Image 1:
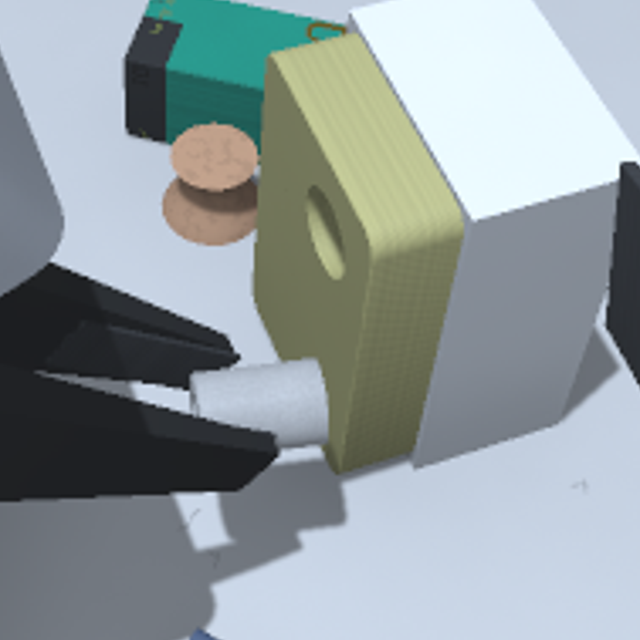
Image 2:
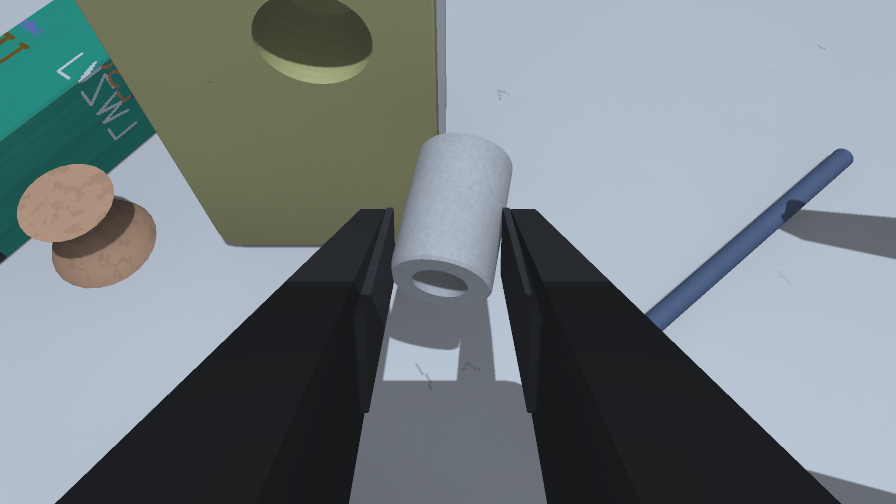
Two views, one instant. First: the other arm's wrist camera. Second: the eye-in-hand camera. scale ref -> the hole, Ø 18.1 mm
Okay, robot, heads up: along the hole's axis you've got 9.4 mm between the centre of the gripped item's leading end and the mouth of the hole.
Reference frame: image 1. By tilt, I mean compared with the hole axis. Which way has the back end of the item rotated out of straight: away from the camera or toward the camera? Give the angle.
Away from the camera, 5°
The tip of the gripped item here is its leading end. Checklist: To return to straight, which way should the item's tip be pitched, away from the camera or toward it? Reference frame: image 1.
The tip should be pitched 5° away from the camera.
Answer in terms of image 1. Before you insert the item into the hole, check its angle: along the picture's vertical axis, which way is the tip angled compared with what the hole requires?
Down
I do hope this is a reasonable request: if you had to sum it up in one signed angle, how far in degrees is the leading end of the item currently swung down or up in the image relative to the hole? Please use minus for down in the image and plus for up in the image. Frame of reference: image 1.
-9°
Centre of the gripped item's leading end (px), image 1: (319, 401)
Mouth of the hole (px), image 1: (325, 232)
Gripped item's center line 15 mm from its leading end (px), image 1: (239, 411)
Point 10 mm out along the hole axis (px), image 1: (274, 246)
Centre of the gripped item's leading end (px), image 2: (465, 163)
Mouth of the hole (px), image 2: (312, 41)
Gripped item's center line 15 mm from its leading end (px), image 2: (449, 238)
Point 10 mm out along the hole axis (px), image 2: (306, 91)
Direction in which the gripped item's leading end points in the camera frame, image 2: [0.18, -0.86, 0.48]
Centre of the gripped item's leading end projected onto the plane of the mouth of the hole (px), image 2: (464, 120)
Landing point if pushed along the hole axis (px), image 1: (366, 387)
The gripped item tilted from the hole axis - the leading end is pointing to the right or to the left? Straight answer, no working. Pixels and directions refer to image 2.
Right
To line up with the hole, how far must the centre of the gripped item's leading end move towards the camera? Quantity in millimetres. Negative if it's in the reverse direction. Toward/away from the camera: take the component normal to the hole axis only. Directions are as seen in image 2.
15.6
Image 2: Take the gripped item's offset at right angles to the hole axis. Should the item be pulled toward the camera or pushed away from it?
pulled
